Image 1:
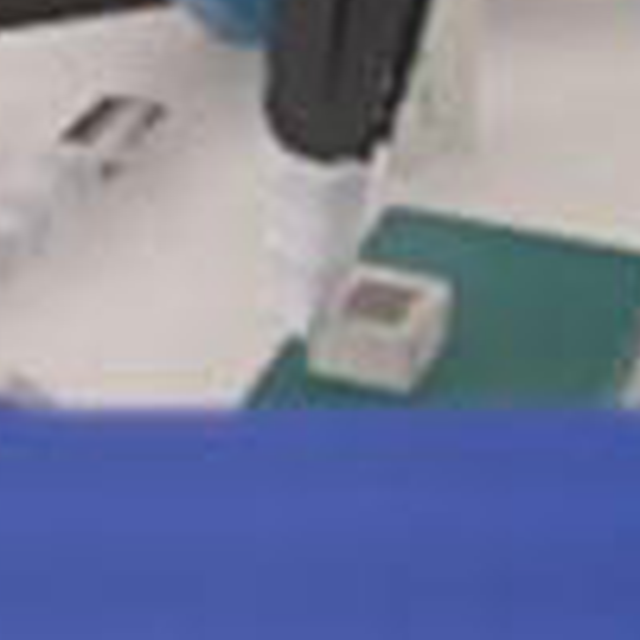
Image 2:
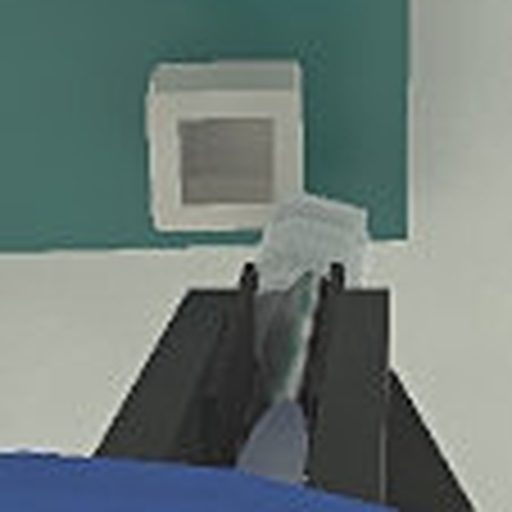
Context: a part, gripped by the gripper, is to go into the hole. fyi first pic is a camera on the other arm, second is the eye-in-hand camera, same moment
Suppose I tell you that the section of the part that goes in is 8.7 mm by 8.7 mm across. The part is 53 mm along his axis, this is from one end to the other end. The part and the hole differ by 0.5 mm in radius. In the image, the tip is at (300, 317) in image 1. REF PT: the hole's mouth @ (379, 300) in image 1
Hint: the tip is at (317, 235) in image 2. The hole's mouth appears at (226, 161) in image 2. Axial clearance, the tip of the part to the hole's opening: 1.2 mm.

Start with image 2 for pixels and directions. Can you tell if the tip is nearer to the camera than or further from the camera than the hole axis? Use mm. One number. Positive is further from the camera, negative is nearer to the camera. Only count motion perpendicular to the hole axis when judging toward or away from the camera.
8
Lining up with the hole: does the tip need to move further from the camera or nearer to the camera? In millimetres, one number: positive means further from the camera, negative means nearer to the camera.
-8
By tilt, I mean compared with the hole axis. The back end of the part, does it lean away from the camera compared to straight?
No
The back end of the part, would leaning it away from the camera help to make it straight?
Yes
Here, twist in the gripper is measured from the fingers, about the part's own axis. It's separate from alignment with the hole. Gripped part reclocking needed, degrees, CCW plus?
+16°
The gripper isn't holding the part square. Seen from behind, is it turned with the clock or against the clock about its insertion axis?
It's turned with the clock.
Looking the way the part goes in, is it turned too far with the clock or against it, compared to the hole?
With it
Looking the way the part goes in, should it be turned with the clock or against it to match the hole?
Against it
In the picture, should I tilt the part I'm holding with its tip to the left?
Yes
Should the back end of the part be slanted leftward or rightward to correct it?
It should be slanted rightward.
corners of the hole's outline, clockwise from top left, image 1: (360, 277), (422, 289), (398, 325), (334, 312)
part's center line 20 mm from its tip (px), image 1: (323, 191)
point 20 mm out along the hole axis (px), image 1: (378, 177)
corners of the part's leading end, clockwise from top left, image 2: (289, 189), (365, 209), (344, 281), (269, 261)
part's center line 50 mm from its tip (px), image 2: (269, 466)
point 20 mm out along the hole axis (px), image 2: (219, 254)
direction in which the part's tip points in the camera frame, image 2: [0.02, -0.19, 0.98]
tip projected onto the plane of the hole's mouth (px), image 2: (317, 230)
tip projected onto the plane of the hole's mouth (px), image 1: (301, 324)
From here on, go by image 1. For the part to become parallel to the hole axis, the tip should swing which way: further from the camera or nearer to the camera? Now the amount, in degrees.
further, 2 degrees
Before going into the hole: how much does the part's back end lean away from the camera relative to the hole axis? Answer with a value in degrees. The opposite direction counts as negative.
2
